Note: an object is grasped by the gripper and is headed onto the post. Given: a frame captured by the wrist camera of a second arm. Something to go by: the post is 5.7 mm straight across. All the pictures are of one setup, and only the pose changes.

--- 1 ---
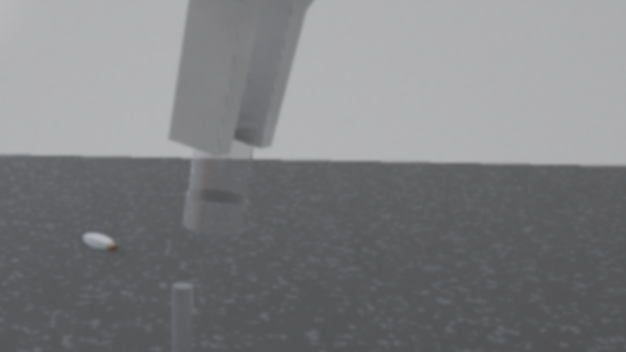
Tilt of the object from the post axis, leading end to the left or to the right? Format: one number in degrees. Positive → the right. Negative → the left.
-6
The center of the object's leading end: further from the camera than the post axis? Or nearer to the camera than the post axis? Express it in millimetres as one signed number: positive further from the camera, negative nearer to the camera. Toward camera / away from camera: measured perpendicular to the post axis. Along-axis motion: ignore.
-5
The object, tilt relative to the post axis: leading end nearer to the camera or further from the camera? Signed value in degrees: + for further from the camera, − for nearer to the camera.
4
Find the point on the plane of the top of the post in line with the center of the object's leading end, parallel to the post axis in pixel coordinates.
(211,291)
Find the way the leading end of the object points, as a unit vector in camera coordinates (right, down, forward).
[-0.12, 0.93, 0.35]

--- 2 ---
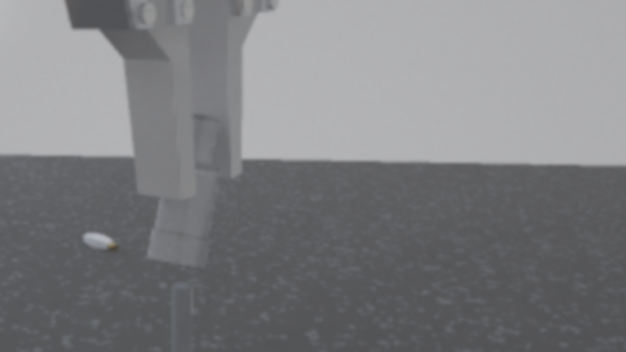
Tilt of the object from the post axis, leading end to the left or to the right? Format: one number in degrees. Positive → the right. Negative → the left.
-10
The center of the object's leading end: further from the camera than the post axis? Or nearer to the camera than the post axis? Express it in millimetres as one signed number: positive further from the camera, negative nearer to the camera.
-1
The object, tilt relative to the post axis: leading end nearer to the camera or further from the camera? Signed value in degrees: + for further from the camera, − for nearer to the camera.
-16
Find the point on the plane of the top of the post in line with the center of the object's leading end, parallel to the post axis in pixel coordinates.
(175,286)
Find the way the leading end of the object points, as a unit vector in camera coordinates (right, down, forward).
[-0.19, 0.98, 0.00]

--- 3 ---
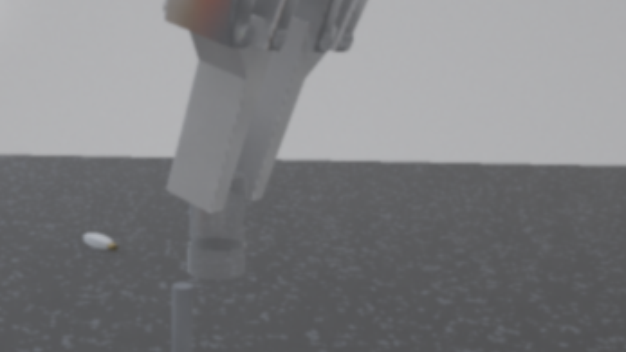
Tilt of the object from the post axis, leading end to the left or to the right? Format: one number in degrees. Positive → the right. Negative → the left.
0
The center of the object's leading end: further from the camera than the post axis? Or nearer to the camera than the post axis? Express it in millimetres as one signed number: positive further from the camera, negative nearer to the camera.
4
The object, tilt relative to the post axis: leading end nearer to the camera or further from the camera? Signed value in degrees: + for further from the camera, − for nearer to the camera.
0
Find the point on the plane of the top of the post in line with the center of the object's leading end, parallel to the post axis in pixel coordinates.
(216,281)
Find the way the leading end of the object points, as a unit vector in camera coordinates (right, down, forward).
[-0.02, 0.96, 0.29]

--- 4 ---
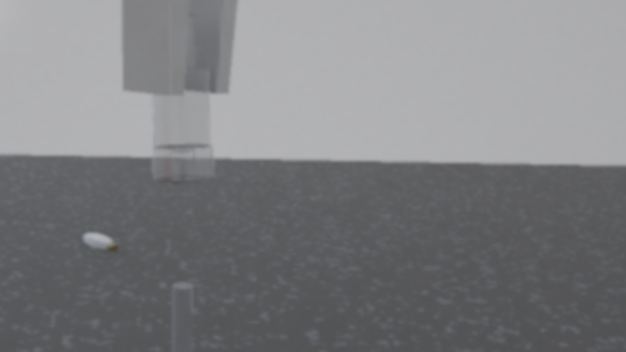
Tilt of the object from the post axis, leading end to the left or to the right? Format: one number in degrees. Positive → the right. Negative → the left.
3
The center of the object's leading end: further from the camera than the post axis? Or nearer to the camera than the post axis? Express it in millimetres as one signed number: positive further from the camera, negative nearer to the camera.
0
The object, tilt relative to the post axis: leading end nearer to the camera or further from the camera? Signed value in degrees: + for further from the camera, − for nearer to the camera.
-2
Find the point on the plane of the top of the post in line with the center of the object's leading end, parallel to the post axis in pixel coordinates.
(182,285)
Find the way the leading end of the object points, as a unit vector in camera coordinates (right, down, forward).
[0.03, 0.96, 0.26]

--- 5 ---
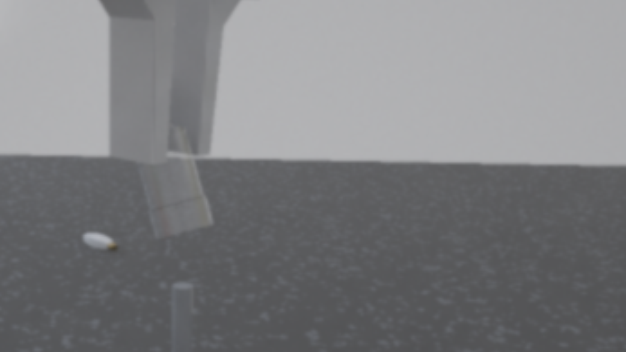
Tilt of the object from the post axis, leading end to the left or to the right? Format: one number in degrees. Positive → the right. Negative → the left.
16
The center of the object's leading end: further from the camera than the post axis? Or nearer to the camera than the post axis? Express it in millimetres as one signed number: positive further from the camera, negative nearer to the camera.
3
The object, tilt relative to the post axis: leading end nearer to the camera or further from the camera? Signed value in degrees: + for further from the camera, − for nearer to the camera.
-14
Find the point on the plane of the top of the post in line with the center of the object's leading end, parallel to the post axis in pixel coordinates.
(184,282)
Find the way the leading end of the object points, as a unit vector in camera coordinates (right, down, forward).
[0.27, 0.96, 0.06]
